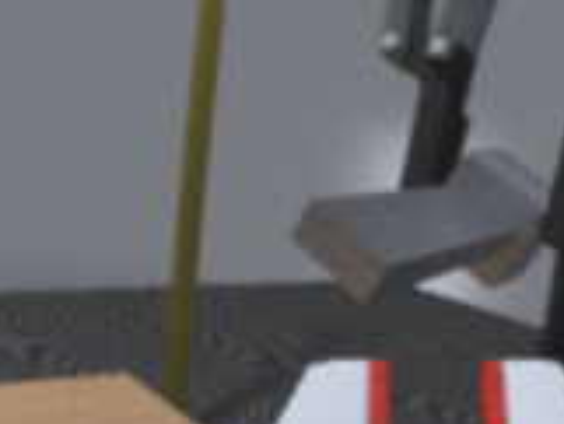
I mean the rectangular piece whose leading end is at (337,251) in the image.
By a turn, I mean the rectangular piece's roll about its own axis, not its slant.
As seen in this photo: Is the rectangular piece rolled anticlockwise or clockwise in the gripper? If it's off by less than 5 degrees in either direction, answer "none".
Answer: Clockwise

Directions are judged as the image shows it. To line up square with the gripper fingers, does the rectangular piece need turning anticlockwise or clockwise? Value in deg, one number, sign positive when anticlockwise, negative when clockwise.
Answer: 26
